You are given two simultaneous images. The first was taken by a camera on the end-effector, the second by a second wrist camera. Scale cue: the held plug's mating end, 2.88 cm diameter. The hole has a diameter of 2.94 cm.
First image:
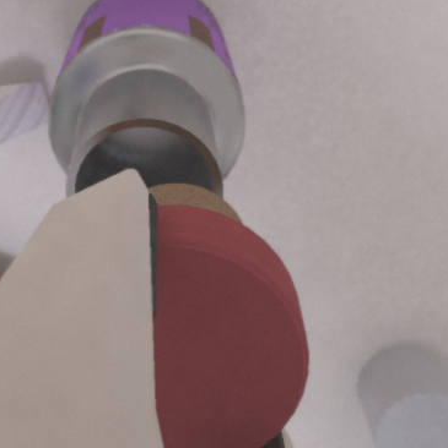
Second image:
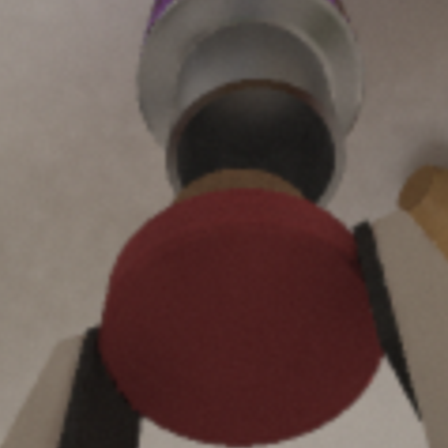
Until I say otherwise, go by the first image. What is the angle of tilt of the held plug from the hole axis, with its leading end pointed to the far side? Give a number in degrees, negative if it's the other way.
1
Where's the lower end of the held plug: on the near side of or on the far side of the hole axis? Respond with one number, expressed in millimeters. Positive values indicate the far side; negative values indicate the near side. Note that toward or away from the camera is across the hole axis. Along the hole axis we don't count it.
3
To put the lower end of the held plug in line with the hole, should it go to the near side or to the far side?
Near side
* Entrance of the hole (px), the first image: (144,192)
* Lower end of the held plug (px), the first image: (178,248)
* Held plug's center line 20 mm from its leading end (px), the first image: (175,313)
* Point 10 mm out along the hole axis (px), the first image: (143,216)
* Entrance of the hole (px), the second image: (256,161)
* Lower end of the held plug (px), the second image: (239,238)
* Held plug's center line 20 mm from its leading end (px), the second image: (242,302)
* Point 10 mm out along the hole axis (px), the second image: (257,188)
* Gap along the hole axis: 16 mm
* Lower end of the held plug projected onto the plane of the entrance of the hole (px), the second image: (238,192)
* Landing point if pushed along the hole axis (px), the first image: (175,205)
